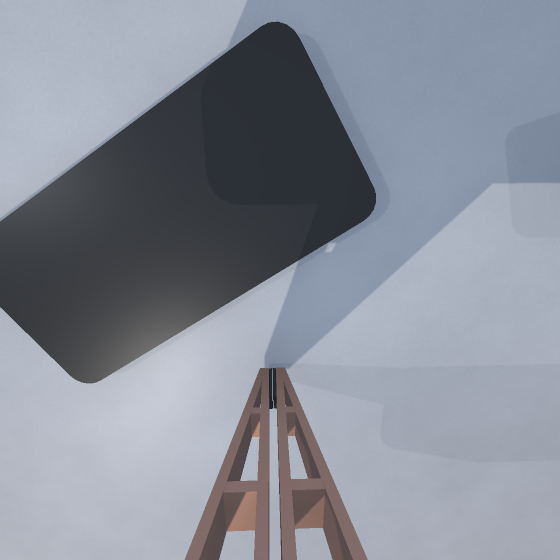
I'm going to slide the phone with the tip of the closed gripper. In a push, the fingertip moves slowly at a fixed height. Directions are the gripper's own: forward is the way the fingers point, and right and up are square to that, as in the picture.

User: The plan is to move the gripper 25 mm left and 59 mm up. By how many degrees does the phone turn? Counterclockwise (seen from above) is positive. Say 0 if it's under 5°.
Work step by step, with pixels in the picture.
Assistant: The push goes from (272, 374) to (202, 240).
In the picture, it goes mostly up.
The center of mass is at (170, 231).
The push's line passes right of the center of mass.
Pushing up, right of the center of mass, turns it counterclockwise.
Answer: 9
